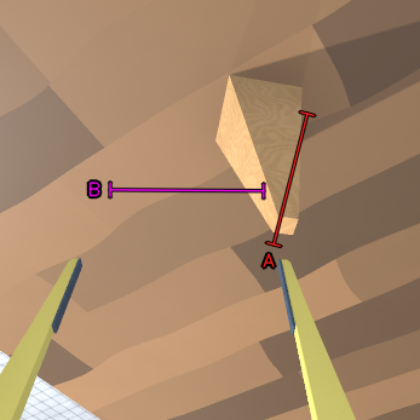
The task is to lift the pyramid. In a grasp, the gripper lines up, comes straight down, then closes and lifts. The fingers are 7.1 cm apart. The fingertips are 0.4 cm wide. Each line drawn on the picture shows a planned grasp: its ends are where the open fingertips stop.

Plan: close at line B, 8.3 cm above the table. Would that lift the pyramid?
No
